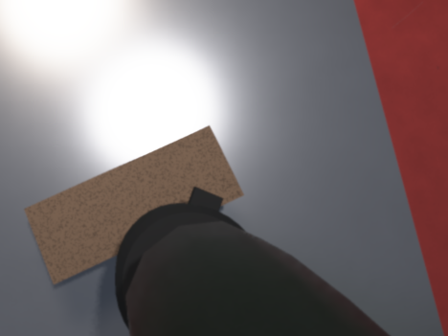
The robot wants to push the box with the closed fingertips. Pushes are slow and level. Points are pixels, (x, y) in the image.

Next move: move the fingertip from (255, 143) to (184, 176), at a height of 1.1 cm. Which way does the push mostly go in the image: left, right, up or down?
left

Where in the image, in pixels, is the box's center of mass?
(132, 201)

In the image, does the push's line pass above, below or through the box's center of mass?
Through it

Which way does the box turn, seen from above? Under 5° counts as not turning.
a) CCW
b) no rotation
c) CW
b
